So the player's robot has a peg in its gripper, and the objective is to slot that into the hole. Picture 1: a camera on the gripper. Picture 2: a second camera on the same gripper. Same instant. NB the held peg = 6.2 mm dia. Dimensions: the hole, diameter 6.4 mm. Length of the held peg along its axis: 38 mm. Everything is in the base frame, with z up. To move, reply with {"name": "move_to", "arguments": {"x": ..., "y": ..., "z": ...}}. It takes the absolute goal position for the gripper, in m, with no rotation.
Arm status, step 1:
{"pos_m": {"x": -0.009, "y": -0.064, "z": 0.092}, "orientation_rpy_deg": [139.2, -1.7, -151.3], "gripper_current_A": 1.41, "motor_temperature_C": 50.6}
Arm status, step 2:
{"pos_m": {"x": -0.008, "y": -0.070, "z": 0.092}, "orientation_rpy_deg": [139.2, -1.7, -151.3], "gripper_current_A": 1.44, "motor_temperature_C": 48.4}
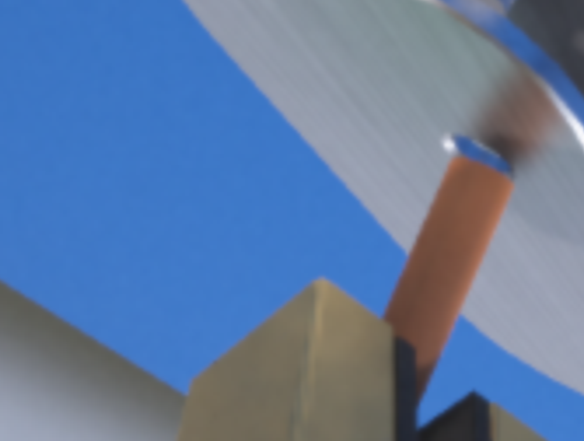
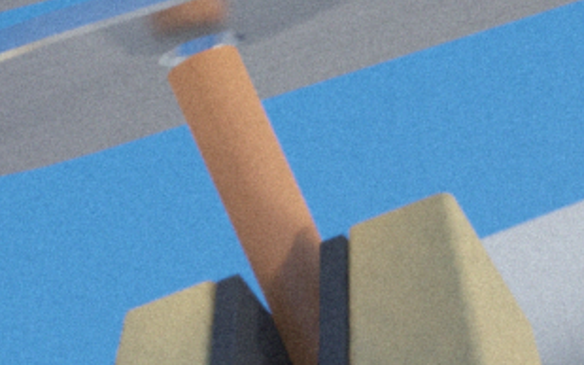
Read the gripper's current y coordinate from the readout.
-0.070
